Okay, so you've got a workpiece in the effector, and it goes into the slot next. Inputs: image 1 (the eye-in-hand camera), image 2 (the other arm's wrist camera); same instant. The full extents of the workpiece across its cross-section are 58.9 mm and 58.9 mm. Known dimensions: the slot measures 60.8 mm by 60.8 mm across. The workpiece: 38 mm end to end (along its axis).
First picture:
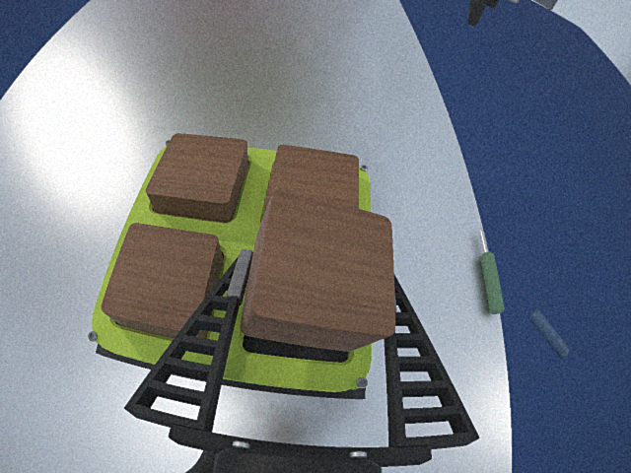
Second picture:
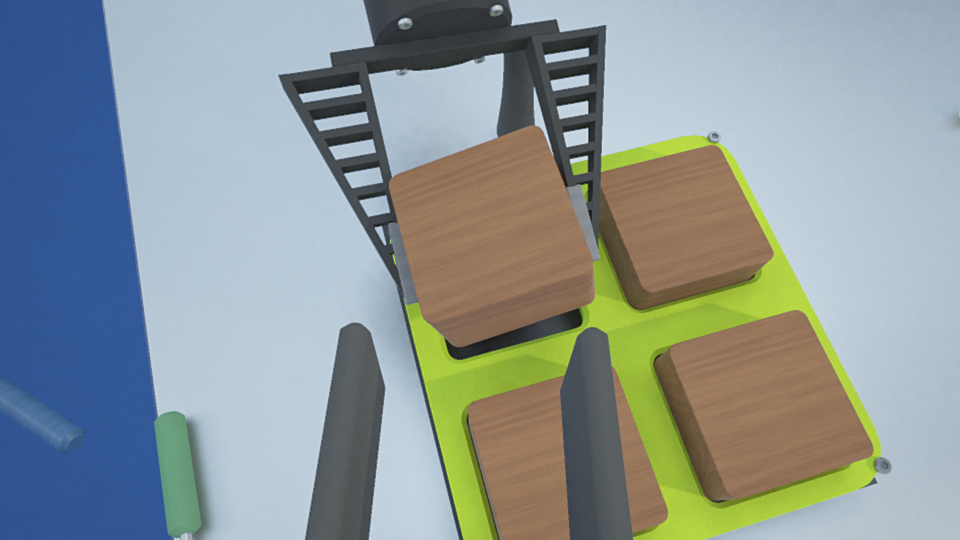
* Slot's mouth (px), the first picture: [300, 306]
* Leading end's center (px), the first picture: [305, 289]
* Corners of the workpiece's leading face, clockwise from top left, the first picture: [258, 226], [358, 251], [355, 352], [238, 334]
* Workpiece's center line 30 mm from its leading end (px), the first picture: [325, 266]
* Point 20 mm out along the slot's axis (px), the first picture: [303, 294]
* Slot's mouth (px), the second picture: [499, 277]
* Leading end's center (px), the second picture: [502, 258]
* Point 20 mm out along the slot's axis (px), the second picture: [501, 259]
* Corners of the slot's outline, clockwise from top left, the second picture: [416, 234], [544, 202], [588, 323], [450, 361]
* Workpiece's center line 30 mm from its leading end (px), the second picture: [488, 229]
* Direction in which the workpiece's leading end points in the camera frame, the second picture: [0.20, 0.33, 0.92]
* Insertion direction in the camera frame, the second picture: [0.00, 0.38, 0.92]
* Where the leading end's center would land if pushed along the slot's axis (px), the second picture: [500, 280]
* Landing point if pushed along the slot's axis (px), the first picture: [301, 304]

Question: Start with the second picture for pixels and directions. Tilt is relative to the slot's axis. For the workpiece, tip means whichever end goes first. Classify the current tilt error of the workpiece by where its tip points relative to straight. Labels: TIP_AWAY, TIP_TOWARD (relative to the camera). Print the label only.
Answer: TIP_AWAY

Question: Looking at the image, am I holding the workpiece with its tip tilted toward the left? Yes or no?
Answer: No

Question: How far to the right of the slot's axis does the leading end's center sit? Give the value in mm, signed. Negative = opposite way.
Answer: 0

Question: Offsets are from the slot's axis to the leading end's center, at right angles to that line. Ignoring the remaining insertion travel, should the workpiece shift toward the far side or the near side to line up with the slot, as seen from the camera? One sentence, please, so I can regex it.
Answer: It should shift toward the far side.

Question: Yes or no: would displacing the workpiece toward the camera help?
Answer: No
